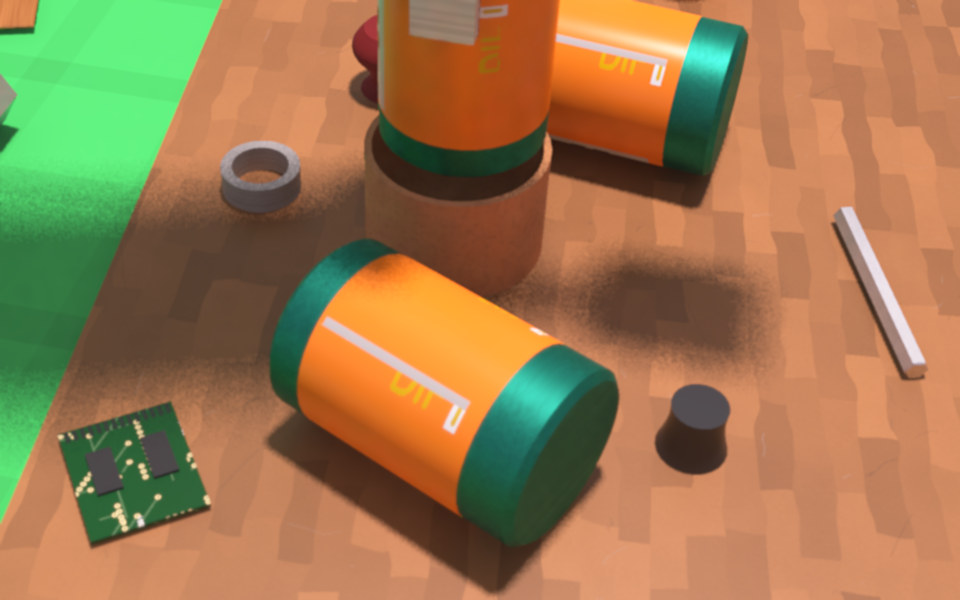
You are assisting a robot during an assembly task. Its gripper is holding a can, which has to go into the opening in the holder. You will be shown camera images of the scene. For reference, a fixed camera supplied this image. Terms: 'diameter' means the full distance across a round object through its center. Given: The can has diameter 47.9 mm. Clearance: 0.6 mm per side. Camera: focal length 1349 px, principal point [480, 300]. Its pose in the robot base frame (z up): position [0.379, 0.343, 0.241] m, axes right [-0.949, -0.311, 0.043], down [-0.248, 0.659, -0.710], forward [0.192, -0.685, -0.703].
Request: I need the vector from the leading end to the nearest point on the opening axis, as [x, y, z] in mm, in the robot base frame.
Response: [-0.3, 4.9, 0.0]
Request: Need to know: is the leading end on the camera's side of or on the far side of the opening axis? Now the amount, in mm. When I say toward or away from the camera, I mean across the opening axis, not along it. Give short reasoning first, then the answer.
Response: Leading end at [462, 128], opening at [458, 145]
Gap along the axis ≈ 2.4 mm
Pushed straight in, it lands at [462, 135]
Its miss has a component of 10.3 px away from the camera
Scale that way ≈ 2.17 px/mm
Offset = 10.3 / 2.17 = 4.7 mm
Answer: far side, 4.7 mm
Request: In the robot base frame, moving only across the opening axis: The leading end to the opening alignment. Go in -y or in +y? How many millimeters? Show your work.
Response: Move right ≈ -1.2 mm, along [-0.95, -0.30, 0.00]
Move away from the camera ≈ -4.8 mm, along [0.30, -0.95, 0.00]
y: -1.2 × -0.3 + -4.8 × -0.95 = 4.9 mm
Answer: +y, 4.9 mm
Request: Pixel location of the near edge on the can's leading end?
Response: [460, 177]
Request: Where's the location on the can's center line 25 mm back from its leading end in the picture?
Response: [466, 55]
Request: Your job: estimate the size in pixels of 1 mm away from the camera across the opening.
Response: 2.2
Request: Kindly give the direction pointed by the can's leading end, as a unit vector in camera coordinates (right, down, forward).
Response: [-0.04, 0.71, 0.70]
